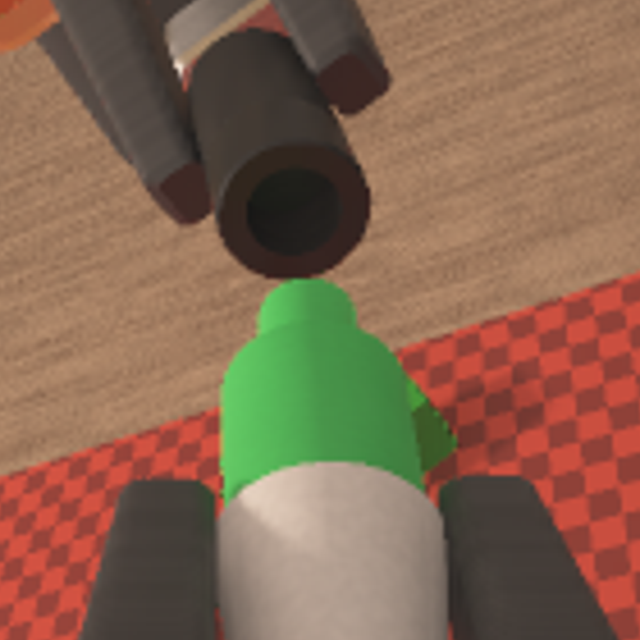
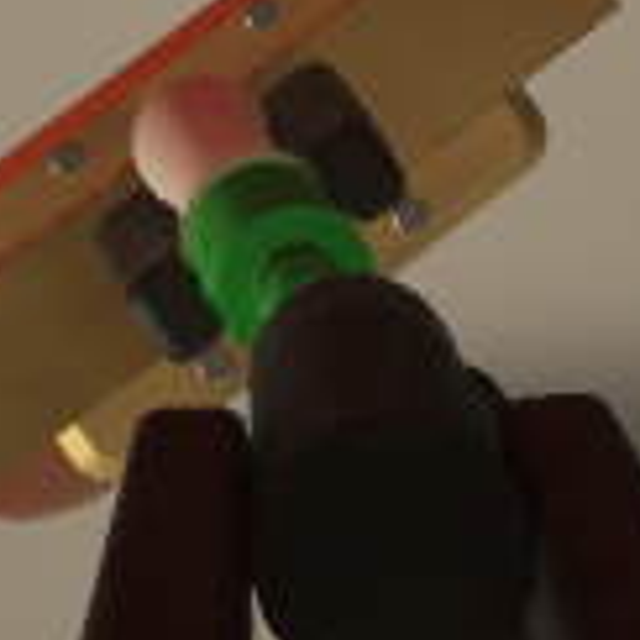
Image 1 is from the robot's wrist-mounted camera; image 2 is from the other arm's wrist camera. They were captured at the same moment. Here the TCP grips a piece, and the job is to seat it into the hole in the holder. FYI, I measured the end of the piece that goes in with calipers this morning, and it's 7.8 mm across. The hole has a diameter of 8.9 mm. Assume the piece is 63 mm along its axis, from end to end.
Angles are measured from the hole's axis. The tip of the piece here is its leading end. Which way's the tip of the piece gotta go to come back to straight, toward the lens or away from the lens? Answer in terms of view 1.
Away

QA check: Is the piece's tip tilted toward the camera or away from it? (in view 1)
The tip is tilted 7° toward the camera.

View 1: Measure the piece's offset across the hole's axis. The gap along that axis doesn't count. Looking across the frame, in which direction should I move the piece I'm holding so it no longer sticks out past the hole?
To the right.

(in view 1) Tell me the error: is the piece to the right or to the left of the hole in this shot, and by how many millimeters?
To the left, 1.7 millimeters

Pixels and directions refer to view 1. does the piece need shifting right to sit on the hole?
yes

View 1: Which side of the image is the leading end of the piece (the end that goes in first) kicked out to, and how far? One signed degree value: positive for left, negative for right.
-8°
